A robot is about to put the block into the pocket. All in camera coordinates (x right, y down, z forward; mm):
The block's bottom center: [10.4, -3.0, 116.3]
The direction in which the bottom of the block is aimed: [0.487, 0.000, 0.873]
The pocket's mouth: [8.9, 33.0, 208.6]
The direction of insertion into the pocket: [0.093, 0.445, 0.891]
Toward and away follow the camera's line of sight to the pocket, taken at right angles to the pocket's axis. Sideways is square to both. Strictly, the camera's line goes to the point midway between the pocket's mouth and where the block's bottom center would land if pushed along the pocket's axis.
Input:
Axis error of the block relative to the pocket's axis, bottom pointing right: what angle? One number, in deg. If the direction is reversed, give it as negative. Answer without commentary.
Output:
26
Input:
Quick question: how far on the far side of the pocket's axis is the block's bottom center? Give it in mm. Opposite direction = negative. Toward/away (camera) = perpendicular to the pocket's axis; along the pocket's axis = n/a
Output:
-10
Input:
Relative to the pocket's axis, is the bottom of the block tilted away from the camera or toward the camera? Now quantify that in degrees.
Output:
Away, 23°
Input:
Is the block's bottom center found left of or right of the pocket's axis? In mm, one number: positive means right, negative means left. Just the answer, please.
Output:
10
